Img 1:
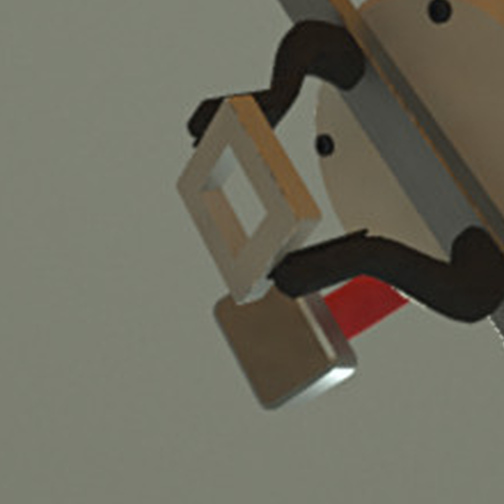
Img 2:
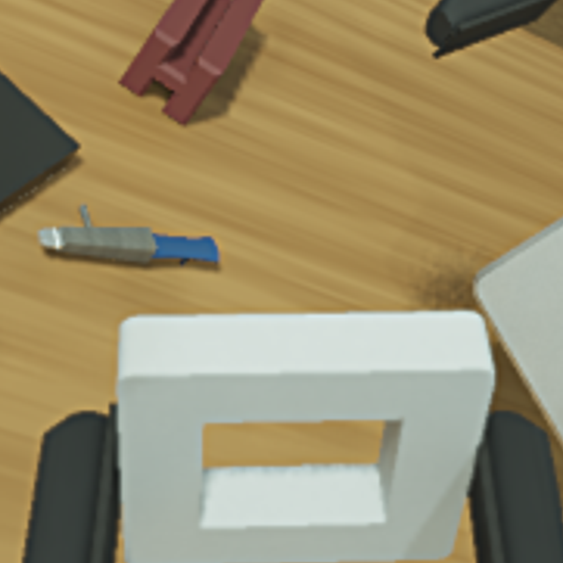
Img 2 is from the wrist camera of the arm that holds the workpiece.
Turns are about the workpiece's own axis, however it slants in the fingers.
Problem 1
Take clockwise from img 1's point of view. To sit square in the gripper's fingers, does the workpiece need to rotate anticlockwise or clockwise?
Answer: Clockwise
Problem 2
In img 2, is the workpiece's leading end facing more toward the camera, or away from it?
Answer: Away
